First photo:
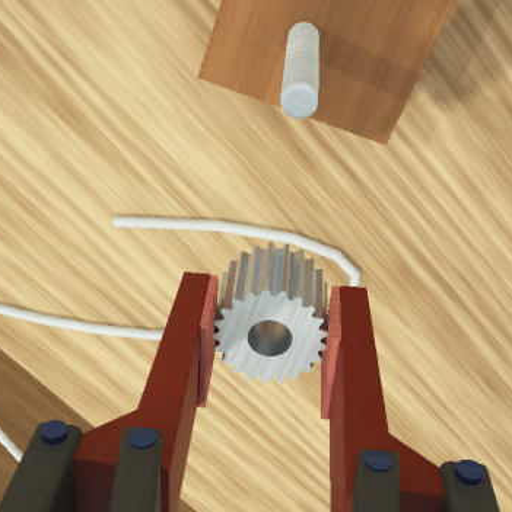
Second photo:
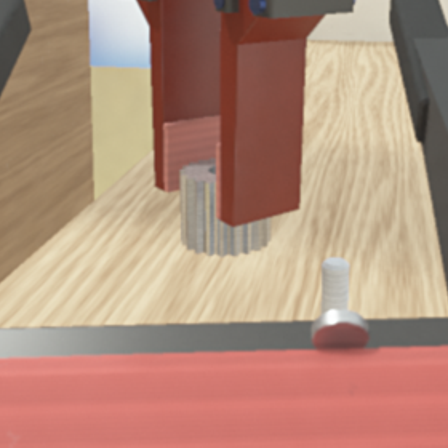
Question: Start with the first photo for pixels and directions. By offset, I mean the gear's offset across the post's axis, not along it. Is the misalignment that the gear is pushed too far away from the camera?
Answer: Yes

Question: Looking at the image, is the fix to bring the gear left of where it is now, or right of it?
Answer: The fix is to bring it right.
